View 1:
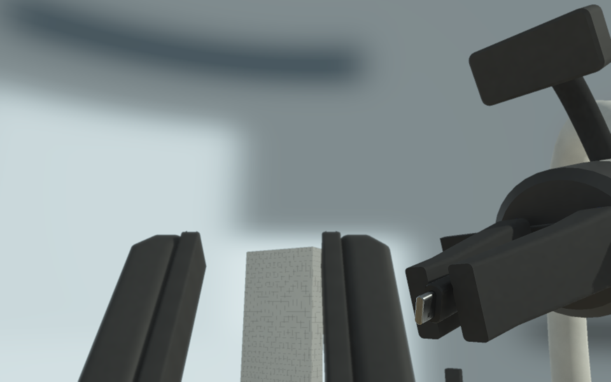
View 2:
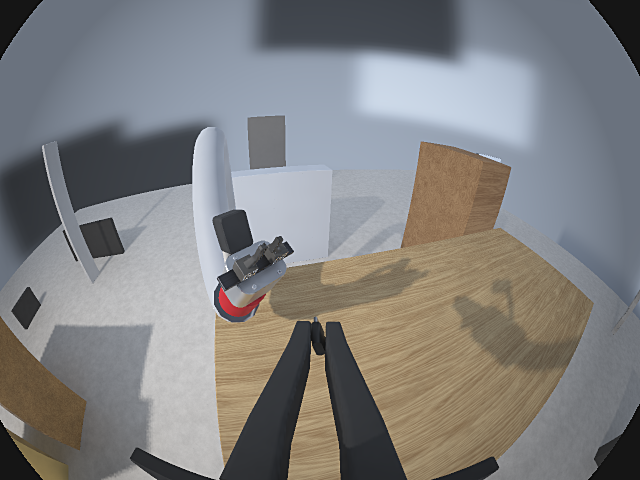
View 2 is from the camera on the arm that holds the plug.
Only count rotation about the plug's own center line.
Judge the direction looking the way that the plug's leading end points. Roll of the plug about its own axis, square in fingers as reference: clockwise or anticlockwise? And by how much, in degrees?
Anticlockwise, 19°
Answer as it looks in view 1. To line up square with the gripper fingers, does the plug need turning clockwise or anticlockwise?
Anticlockwise
